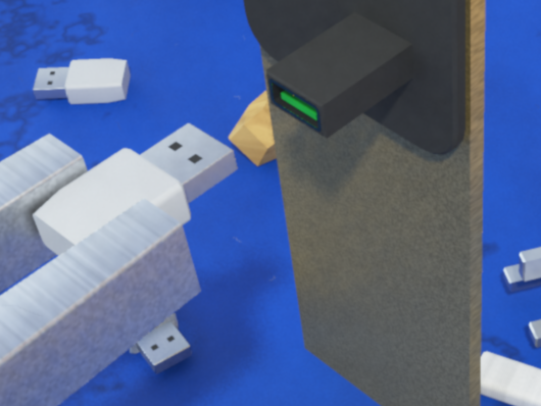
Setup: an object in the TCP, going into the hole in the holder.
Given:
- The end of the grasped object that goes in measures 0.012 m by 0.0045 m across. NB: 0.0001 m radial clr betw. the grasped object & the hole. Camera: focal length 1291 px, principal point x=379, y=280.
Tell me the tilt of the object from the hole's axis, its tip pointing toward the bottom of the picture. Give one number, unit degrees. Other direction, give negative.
-0.1
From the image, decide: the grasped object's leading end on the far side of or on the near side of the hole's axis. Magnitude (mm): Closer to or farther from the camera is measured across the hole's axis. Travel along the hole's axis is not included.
11.5 mm to the near side
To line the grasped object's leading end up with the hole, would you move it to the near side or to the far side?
Far side
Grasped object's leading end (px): x=213, y=145
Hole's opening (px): x=294, y=105
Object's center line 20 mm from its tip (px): x=121, y=207
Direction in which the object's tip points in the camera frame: [0.70, -0.56, 0.45]
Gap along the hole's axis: 23.9 mm
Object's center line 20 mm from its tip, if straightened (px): x=121, y=207
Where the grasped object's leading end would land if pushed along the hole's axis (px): x=313, y=78
